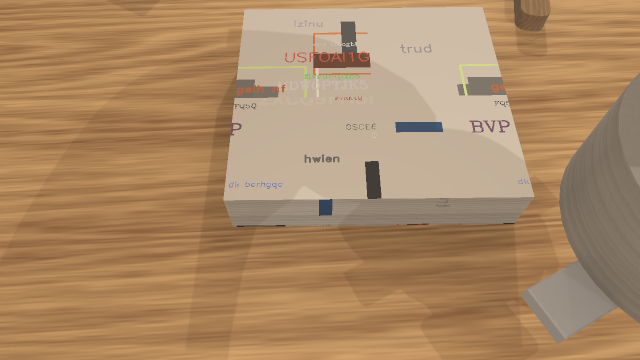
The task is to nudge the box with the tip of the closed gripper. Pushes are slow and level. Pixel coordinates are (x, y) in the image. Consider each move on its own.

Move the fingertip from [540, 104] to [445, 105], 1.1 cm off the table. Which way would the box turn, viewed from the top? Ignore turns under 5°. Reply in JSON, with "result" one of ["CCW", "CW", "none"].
{"result": "none"}

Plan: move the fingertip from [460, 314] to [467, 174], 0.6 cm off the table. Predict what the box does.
It slides, and turns counterclockwise by about 15° (seen from above).

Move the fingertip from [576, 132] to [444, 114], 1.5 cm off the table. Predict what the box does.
It slides along with almost no turn.

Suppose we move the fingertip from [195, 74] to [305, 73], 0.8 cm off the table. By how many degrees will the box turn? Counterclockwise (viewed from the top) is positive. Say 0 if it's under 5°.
-15

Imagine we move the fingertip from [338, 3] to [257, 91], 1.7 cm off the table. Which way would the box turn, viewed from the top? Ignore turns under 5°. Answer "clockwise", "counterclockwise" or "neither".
counterclockwise

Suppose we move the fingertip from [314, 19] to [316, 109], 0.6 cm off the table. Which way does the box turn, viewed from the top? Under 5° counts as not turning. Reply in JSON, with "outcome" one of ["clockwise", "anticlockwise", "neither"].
{"outcome": "anticlockwise"}
